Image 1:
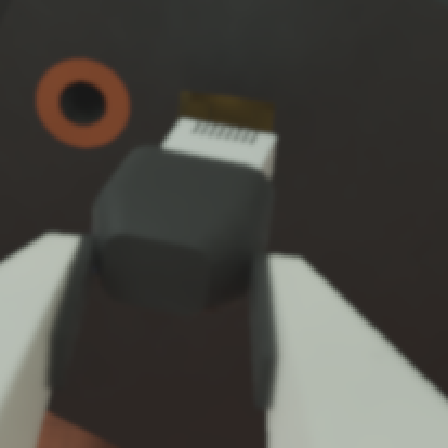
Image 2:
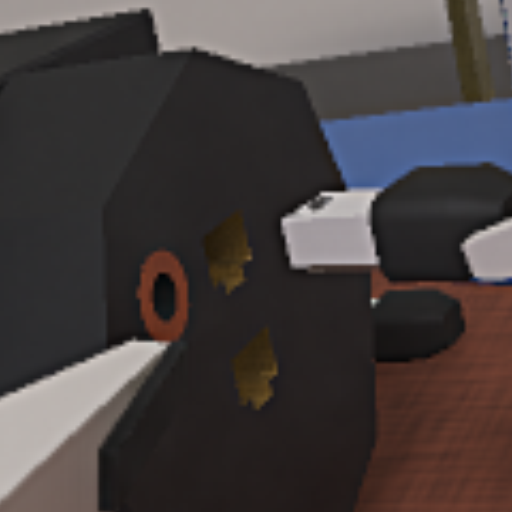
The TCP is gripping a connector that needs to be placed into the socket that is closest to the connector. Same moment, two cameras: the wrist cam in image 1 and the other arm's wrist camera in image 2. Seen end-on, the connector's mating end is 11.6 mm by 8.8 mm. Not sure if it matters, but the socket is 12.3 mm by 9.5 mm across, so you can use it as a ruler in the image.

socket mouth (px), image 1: x=225, y=122
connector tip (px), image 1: x=226, y=151
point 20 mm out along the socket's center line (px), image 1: x=208, y=188
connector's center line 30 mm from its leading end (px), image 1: x=161, y=263
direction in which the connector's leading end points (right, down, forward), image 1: [0.24, -0.40, 0.89]
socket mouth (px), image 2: x=226, y=247
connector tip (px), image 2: x=306, y=228
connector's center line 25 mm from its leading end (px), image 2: x=469, y=221
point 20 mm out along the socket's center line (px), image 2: x=356, y=238
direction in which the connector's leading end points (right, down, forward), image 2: [-0.89, 0.02, 0.45]
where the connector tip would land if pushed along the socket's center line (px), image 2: x=228, y=234
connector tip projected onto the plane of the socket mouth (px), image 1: x=235, y=113

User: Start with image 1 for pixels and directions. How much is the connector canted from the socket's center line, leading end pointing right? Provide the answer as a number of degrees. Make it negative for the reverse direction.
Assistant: 7

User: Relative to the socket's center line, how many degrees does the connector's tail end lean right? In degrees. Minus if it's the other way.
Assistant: -7

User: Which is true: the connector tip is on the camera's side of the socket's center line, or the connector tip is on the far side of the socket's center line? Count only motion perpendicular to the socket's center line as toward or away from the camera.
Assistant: camera's side

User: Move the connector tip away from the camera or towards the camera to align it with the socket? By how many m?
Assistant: away, 0.0016 m

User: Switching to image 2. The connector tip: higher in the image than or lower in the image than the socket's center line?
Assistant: higher

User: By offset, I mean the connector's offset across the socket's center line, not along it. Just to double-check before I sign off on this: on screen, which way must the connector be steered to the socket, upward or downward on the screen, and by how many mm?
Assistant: Downward, 1.8 mm
